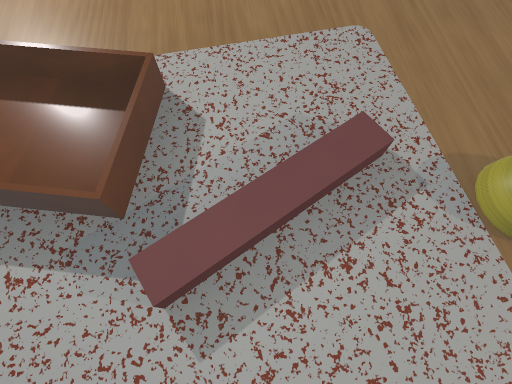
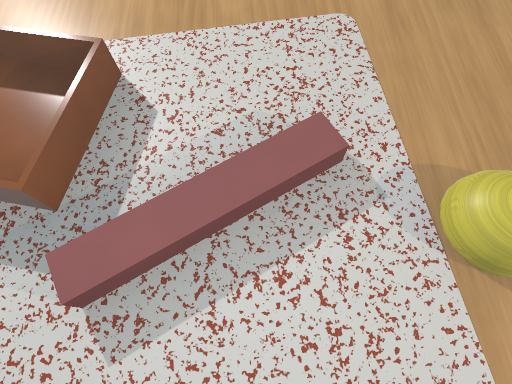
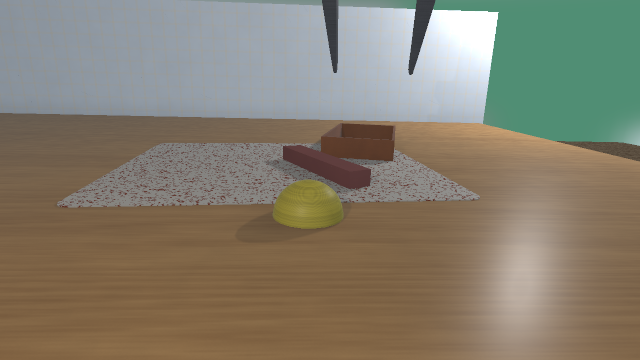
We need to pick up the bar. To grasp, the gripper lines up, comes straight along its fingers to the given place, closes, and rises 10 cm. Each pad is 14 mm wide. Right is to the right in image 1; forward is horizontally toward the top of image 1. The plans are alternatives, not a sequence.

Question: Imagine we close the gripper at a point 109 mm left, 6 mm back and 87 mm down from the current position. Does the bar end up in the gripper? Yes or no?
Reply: No

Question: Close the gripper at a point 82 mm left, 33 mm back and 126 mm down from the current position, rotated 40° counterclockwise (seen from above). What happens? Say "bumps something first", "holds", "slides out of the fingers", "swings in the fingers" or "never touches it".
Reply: bumps something first

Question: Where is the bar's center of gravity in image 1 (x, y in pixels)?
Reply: (273, 200)

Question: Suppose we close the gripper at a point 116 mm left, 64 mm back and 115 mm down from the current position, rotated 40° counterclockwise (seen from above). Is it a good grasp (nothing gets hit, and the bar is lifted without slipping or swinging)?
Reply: Yes

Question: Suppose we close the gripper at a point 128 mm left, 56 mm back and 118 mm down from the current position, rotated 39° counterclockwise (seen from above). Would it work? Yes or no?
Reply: Yes

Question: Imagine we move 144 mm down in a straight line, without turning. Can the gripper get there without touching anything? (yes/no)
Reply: no

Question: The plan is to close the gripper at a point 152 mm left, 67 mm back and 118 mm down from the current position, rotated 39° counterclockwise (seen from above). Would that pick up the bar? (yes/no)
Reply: yes

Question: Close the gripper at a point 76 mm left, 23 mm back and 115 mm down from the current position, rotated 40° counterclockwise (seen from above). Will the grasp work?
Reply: Yes.

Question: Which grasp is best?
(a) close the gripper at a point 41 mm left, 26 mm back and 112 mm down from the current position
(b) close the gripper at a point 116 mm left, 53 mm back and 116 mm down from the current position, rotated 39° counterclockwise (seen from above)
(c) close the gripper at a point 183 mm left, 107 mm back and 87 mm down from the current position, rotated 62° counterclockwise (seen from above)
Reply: (b)

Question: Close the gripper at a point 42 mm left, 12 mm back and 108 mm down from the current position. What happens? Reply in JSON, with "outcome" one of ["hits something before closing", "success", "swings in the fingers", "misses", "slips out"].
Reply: {"outcome": "slips out"}

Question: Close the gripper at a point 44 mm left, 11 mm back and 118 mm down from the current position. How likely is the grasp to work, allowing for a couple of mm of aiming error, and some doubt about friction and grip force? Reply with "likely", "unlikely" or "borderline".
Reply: unlikely

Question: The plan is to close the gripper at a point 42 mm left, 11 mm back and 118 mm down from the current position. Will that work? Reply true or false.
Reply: false

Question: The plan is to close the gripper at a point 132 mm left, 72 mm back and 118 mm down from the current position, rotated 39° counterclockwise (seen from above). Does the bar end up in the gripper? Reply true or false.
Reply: true
